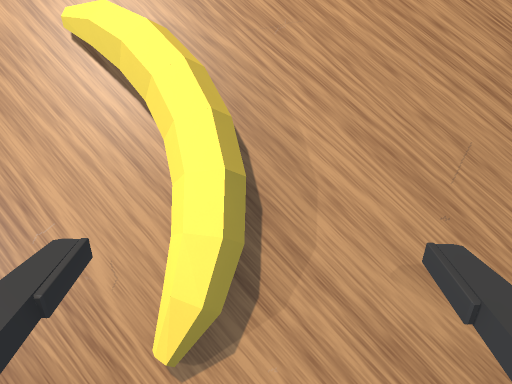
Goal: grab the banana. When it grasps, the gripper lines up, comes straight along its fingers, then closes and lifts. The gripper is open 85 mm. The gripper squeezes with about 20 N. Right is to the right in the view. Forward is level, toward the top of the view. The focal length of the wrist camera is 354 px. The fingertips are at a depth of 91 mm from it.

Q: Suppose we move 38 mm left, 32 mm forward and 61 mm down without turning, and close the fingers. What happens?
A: It's held firmly, and lifts cleanly.

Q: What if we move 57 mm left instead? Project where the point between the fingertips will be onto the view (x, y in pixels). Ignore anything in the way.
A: [33, 249]

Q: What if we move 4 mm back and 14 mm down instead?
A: [257, 267]

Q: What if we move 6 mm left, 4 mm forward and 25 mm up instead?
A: [226, 217]

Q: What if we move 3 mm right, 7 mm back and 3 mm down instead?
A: [266, 276]

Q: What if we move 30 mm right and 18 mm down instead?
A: [353, 254]

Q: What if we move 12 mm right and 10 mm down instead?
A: [297, 252]
